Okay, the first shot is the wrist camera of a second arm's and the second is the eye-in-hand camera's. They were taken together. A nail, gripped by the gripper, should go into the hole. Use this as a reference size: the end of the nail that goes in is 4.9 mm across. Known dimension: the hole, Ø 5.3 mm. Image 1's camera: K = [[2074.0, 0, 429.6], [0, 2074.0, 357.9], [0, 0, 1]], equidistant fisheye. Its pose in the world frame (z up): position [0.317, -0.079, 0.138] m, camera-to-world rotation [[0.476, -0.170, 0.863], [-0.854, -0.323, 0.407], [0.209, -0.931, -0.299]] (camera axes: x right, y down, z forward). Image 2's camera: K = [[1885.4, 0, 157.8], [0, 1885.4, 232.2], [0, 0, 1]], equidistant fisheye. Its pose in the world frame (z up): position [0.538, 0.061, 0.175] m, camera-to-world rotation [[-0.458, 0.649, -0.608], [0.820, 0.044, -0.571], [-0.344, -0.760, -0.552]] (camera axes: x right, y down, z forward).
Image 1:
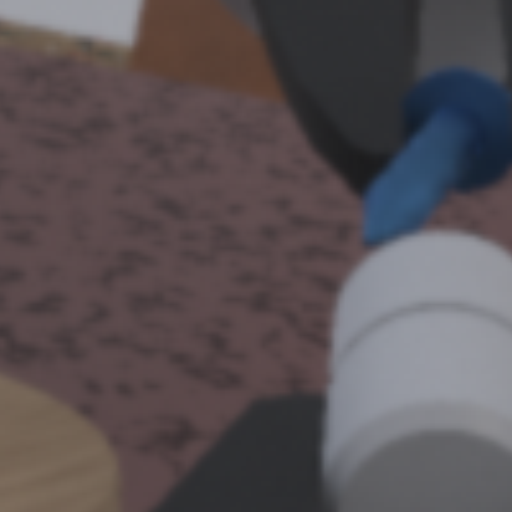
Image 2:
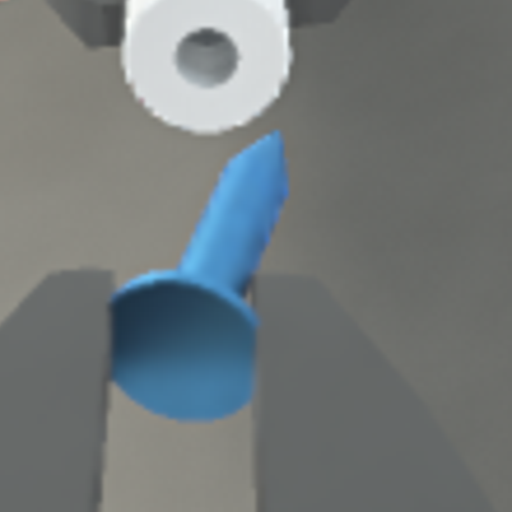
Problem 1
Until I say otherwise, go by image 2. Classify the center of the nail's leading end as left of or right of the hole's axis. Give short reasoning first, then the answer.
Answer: Leading end at (276, 134), hole at (206, 58)
Gap along the axis ≈ 15.0 mm
Pushed straight in, it lands at (270, 60)
Its miss has a component of 63.4 px right
Scale that way ≈ 12.23 px/mm
Offset = 63.4 / 12.23 = 5.2 mm
Answer: Right
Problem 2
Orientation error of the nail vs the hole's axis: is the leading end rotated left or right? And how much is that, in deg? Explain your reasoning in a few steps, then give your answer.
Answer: Leading end at (276, 134)
20 mm back along its center line: (213, 278)
If it were straight, that would be at (287, 258)
The difference has a component of 74.8 px left
At about 15.29 px/mm, that's 74.8 / 15.29 = 4.9 mm
Its back end leans asin(4.9 / 20) = 14° that way, so its leading end points right
Answer: 14° right
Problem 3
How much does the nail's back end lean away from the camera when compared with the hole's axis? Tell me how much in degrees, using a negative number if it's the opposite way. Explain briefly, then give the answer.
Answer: Leading end at (276, 134)
20 mm back along its center line: (213, 278)
If it were straight, that would be at (287, 258)
The difference has a component of 21.5 px away from the camera
At about 13.51 px/mm, that's 21.5 / 13.51 = 1.6 mm
Its back end leans asin(1.6 / 20) = 5° that way, so its leading end points toward the camera
Answer: 5
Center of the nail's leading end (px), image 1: (367, 243)
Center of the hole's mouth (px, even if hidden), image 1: (440, 326)
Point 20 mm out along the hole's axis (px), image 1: (438, 205)
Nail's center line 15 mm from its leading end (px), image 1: (420, 178)
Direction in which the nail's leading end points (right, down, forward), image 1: [-0.25, 0.39, -0.89]
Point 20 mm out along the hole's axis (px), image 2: (207, 160)
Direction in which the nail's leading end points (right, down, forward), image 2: [0.26, -0.52, 0.81]
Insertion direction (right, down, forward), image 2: [0.02, -0.45, 0.89]
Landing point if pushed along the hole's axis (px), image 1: (361, 337)
